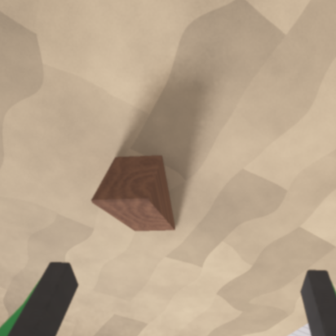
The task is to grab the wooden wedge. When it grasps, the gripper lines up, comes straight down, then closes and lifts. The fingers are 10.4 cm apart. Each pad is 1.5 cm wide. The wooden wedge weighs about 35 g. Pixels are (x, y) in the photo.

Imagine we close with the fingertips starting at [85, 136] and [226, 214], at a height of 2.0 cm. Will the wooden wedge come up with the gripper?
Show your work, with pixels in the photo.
Way in: clear.
The fingers overlap it by 2.6 cm from their tips.
They meet a corner or a slope.
That's too steep for friction to hold.
Answer: No.
